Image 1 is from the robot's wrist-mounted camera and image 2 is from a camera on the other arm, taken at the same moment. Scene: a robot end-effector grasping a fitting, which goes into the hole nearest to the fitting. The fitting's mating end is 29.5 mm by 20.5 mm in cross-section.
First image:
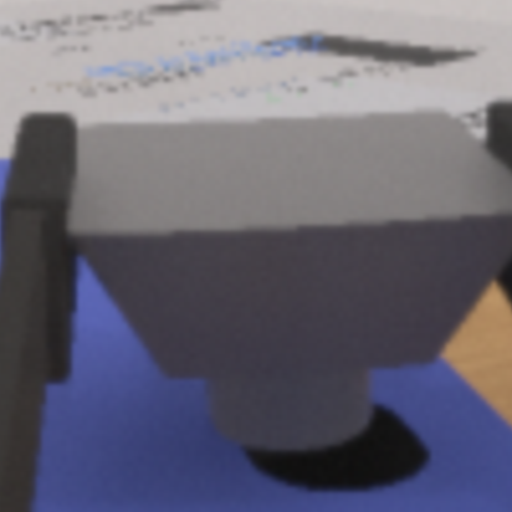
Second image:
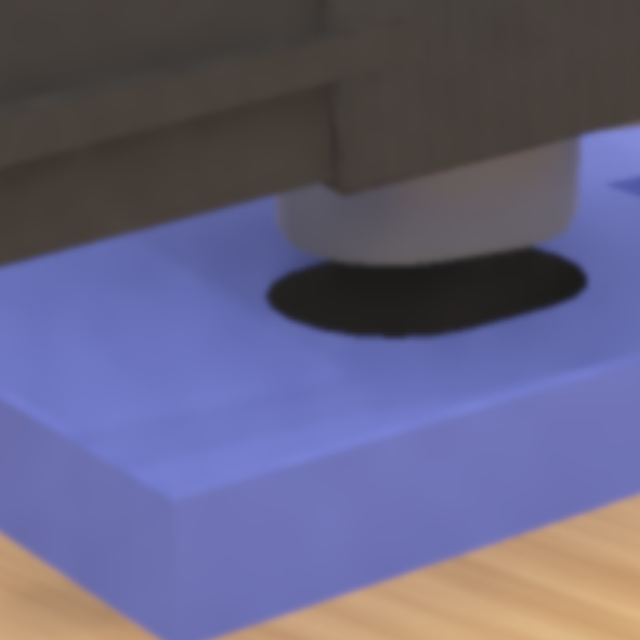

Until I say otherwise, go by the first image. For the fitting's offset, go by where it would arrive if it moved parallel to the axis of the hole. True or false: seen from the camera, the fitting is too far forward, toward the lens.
False
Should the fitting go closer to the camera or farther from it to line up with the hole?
Closer
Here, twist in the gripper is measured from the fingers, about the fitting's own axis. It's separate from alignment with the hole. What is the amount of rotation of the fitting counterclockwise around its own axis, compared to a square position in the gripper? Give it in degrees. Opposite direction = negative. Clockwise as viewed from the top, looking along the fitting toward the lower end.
0
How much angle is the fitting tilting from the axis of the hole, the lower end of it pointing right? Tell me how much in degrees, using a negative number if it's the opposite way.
2
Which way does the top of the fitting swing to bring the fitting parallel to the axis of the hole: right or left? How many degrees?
right, 2 degrees
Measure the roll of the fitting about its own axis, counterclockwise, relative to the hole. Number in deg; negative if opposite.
-8
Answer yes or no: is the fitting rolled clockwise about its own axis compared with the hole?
yes
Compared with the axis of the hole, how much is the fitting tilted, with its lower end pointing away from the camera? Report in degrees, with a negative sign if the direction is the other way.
0
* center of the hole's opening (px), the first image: (329, 439)
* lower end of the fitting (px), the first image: (286, 407)
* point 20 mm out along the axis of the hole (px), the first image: (334, 296)
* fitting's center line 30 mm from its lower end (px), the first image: (285, 186)
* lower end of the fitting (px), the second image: (427, 227)
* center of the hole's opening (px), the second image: (428, 285)
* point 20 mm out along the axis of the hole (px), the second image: (432, 71)
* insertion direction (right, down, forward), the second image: [0.00, 0.93, 0.38]
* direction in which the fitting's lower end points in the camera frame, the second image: [0.00, 0.94, 0.35]
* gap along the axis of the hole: 3.7 mm
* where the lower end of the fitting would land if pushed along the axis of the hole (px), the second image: (427, 264)
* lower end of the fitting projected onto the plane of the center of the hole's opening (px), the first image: (285, 432)
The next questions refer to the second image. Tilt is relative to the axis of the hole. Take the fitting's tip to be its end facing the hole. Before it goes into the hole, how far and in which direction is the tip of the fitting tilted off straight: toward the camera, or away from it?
2° toward the camera
